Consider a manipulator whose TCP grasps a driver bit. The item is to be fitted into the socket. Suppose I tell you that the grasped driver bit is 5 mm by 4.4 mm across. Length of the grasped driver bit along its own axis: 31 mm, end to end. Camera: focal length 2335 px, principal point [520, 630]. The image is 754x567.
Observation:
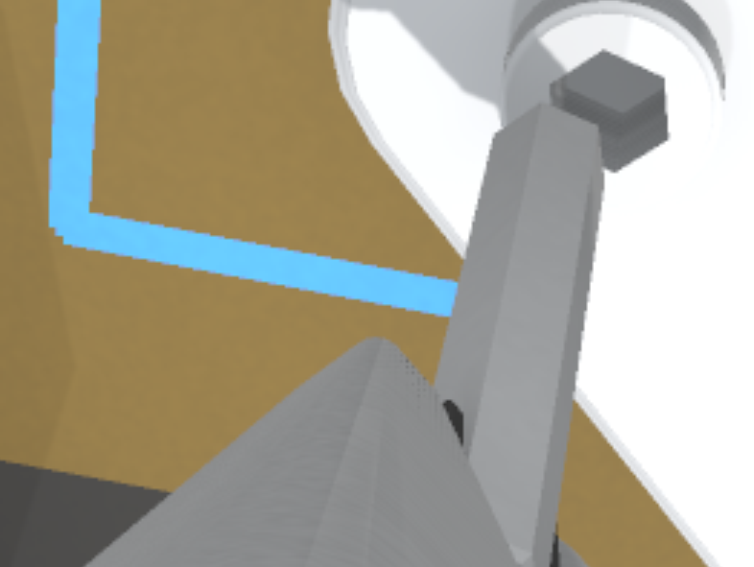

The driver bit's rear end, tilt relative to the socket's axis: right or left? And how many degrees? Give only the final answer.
0°

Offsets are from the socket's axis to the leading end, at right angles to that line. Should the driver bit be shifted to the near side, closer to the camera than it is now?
Yes

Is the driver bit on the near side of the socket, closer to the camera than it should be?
No

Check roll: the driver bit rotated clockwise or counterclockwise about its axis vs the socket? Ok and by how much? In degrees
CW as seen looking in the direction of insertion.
Counterclockwise, 1°

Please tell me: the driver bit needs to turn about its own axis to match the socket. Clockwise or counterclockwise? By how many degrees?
Clockwise, 1°
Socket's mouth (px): [609, 112]
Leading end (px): [550, 155]
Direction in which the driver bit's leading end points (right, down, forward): [0.09, -0.59, 0.80]
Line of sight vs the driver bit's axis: 26°
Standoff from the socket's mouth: 1.3 mm
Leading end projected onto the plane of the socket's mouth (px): [552, 141]
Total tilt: 0°
